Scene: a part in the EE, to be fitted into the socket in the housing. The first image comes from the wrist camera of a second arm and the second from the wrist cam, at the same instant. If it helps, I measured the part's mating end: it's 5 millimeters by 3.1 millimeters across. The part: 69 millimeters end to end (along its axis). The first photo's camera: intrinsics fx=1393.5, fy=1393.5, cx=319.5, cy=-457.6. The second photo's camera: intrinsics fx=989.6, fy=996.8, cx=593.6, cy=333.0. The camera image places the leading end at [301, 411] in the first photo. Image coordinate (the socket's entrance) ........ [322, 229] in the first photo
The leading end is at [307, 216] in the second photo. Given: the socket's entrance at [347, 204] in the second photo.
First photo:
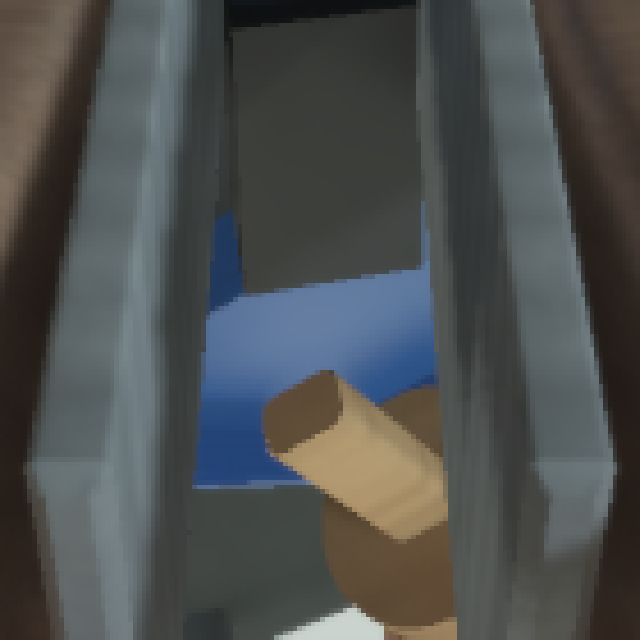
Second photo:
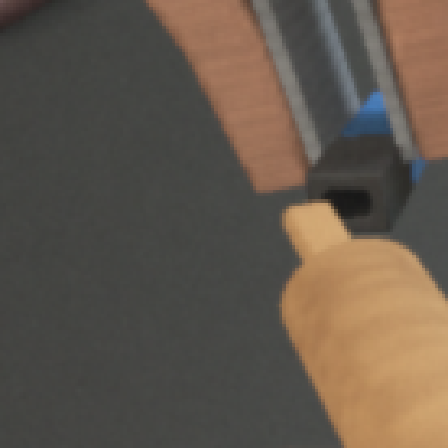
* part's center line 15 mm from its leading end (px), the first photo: [413, 495]
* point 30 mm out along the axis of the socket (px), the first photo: [329, 593]
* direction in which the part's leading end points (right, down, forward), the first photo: [-0.44, -0.69, -0.57]
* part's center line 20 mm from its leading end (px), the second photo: [368, 319]
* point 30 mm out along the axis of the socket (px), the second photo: [273, 315]
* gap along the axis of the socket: 10.5 mm
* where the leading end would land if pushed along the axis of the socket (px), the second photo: [330, 185]
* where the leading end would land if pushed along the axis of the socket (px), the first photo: [297, 270]
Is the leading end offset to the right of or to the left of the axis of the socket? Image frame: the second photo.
left
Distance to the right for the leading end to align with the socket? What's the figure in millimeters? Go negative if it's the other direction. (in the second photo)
1.7
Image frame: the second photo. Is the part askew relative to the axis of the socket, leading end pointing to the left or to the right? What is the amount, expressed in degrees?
28° left
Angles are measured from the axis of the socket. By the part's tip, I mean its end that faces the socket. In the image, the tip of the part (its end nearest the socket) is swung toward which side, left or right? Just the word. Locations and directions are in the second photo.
left
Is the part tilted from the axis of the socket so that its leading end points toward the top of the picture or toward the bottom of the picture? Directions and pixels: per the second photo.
up
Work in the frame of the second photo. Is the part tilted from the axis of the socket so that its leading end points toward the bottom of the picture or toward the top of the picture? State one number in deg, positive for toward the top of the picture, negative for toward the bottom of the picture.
10
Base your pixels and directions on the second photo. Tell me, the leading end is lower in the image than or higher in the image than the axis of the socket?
higher
